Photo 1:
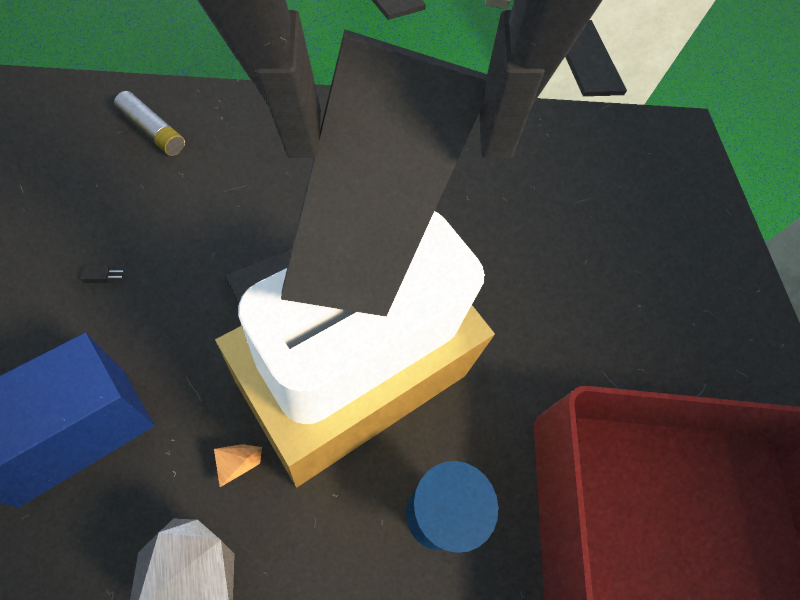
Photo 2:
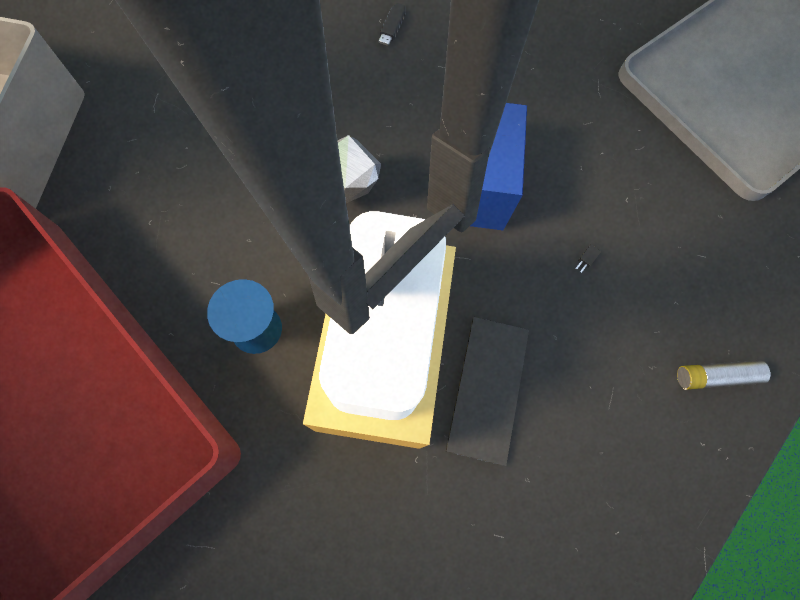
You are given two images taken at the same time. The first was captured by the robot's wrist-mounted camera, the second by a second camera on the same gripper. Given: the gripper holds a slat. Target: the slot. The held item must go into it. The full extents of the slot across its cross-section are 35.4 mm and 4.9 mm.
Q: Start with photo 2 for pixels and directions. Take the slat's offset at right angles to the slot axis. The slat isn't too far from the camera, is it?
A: No, it isn't.

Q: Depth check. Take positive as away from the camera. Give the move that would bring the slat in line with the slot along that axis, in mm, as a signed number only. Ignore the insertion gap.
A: +1.2

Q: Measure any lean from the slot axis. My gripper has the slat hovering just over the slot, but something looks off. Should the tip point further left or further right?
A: Further right.

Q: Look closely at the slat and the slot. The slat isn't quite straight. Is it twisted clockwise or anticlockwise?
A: clockwise

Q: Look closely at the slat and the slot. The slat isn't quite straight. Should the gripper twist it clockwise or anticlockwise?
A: anticlockwise

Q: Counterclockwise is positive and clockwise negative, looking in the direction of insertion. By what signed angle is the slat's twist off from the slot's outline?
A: -34°

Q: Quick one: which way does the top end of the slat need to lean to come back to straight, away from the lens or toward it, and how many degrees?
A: Away from the lens, 20°
